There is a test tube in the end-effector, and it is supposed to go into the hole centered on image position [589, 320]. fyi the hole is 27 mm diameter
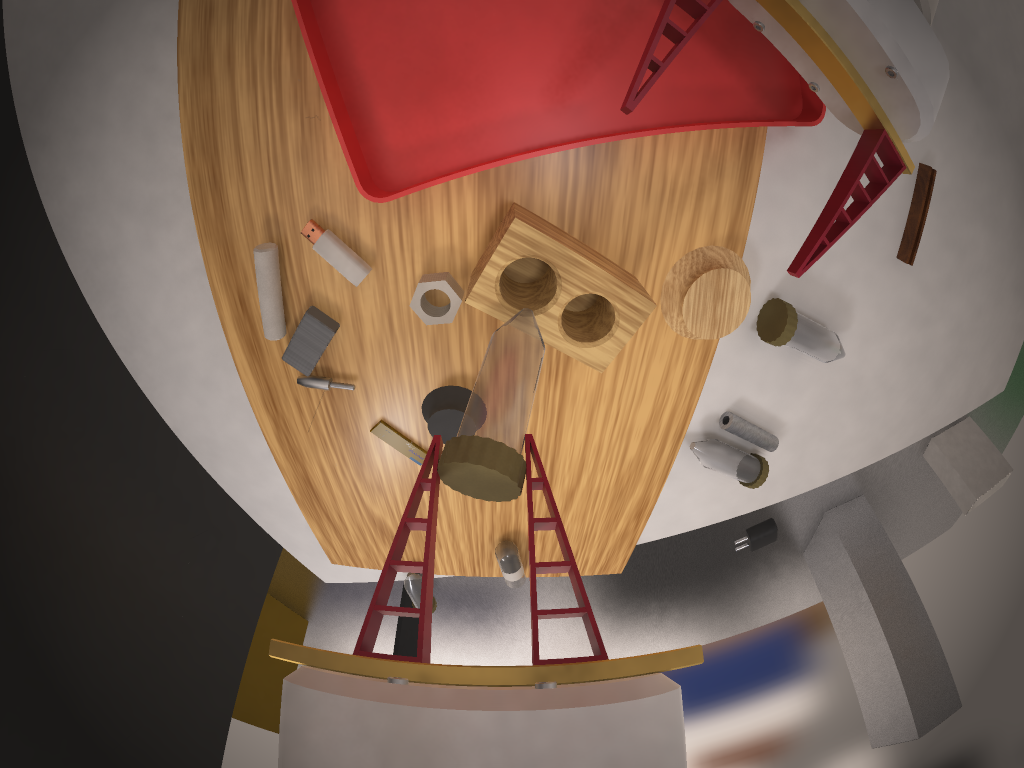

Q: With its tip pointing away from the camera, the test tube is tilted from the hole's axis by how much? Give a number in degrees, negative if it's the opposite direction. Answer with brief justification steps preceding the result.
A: Tip at [527, 312]
50 mm back along its center line: [502, 398]
If it were straight, that would be at [533, 374]
The difference has a component of 21.9 px further from the camera
At about 2.21 px/mm, that's 21.9 / 2.21 = 9.9 mm
Its back end leans asin(9.9 / 50) = 11° that way, so its tip points nearer to the camera
So: -11
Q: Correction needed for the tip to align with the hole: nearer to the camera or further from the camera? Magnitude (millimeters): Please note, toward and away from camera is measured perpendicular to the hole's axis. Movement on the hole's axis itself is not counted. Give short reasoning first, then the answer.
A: Tip at [527, 312], hole at [589, 320]
Gap along the axis ≈ 4.1 mm
Pushed straight in, it lands at [526, 309]
Its miss has a component of 26.0 px nearer to the camera
Scale that way ≈ 1.86 px/mm
Offset = 26.0 / 1.86 = 14.0 mm
So: 14.0 mm further
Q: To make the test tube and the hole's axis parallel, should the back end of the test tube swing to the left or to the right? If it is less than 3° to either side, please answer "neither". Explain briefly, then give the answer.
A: Tip at [527, 312]
50 mm back along its center line: [502, 398]
If it were straight, that would be at [533, 374]
The difference has a component of 38.4 px to the left
At about 2.67 px/mm, that's 38.4 / 2.67 = 14.4 mm
Its back end leans asin(14.4 / 50) = 17° that way, so its tip points to the right
So: Right
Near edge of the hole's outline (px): [584, 296]
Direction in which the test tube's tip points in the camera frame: [0.21, -0.77, 0.60]
